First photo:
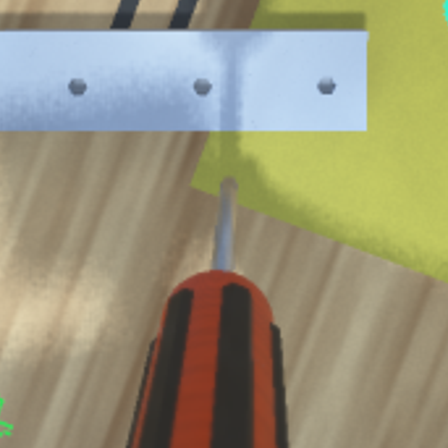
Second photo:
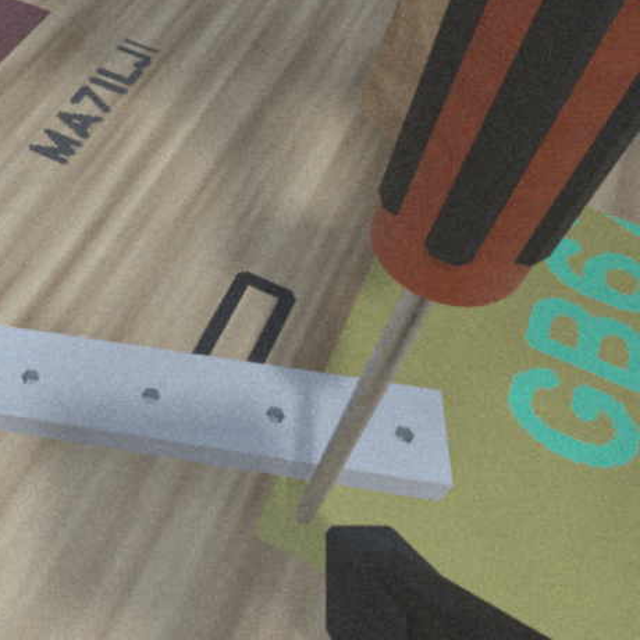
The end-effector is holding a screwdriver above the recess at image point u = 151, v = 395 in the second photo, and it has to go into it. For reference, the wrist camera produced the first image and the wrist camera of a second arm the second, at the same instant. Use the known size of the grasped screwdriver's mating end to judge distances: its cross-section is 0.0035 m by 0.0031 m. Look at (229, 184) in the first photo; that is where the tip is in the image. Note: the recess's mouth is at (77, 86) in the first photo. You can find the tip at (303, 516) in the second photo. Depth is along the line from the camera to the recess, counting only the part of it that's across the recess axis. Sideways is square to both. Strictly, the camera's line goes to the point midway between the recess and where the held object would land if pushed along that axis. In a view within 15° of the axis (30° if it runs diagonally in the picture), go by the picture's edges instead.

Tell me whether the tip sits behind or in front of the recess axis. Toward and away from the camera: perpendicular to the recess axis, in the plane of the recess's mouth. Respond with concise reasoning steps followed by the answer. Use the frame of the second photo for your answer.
Tip at (303, 516), recess at (151, 395)
Gap along the axis ≈ 0.2 mm
Pushed straight in, it lands at (303, 516)
Its miss has a component of 57.1 px toward the viewer
Scale that way ≈ 4.82 px/mm
Offset = 57.1 / 4.82 = 11.8 mm
Final answer: In front
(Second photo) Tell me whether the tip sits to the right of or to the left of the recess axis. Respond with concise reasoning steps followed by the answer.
Tip at (303, 516), recess at (151, 395)
Gap along the axis ≈ 0.2 mm
Pushed straight in, it lands at (303, 516)
Its miss has a component of 182.7 px to the right
Scale that way ≈ 5.39 px/mm
Offset = 182.7 / 5.39 = 33.9 mm
Final answer: Right
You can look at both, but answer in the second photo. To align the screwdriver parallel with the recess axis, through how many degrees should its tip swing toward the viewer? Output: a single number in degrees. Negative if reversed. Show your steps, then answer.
If it were straight, the screwdriver would be seen about 24° from end-on
It's seen about 21° from end-on
Its rear end leans 24 - 21 = 3° toward the viewer, so its tip points away from the viewer
Final answer: 3
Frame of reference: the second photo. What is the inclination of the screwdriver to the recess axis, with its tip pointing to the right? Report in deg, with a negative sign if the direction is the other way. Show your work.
Tip at (303, 516)
50 mm back along its center line: (367, 396)
If it were straight, that would be at (383, 384)
The difference has a component of 13.9 px to the left
At about 8.02 px/mm, that's 13.9 / 8.02 = 1.7 mm
Its rear end leans asin(1.7 / 50) = 2° that way, so its tip points to the right
Final answer: 2
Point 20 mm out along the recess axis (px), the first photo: (67, 97)
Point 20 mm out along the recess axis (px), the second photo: (158, 344)
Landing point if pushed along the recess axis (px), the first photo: (229, 183)
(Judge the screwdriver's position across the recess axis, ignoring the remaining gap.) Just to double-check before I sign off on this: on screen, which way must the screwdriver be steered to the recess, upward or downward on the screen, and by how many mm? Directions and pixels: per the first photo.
Upward, 19.5 mm
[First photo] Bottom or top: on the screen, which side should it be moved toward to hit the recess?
top
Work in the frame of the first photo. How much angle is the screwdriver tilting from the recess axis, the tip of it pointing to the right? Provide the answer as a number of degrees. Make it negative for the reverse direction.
3
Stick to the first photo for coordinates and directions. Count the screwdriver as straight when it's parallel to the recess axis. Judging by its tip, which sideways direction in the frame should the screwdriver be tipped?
Left
